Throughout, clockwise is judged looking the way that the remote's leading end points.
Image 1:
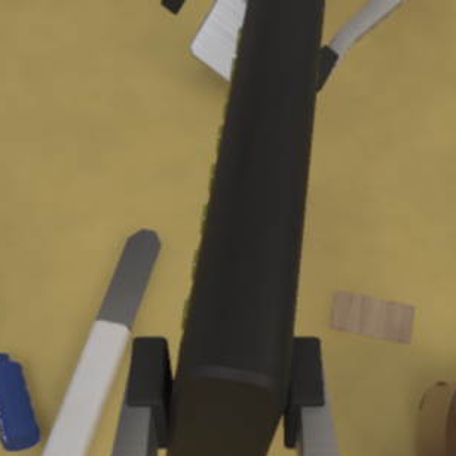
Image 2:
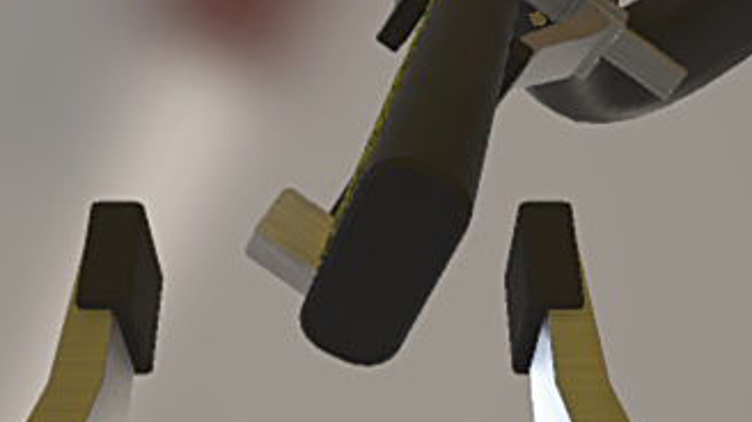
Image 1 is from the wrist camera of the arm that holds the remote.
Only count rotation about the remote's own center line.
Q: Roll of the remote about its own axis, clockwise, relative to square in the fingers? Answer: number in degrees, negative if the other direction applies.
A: 8
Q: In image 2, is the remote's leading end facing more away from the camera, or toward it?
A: Toward
